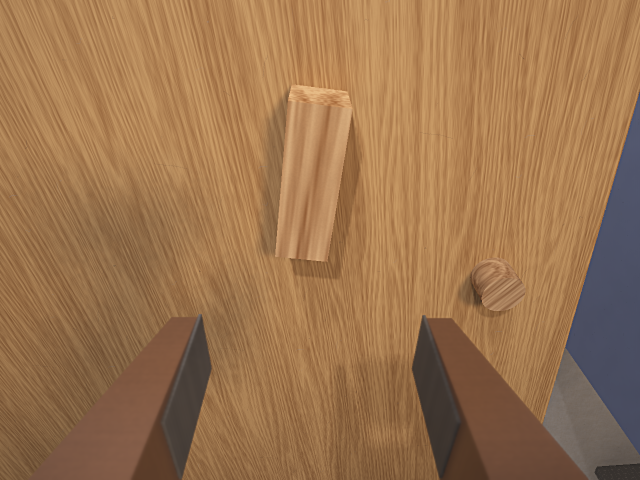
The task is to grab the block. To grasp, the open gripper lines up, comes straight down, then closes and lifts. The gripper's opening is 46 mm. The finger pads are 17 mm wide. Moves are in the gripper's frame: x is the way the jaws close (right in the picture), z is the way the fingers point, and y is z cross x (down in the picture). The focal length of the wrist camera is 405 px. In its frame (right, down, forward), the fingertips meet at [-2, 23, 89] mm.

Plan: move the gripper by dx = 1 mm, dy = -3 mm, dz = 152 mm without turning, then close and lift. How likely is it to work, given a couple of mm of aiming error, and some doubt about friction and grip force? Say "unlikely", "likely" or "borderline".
likely

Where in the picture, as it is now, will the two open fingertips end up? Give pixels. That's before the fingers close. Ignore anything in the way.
[273, 125] and [359, 126]

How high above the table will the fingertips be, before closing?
16 mm

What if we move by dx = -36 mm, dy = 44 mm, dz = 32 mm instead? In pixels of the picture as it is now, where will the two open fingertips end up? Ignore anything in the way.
[138, 363] and [273, 363]

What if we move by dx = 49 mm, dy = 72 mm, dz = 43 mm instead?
[376, 389] and [489, 390]

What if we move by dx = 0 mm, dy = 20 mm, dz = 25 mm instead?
[234, 326] and [389, 327]
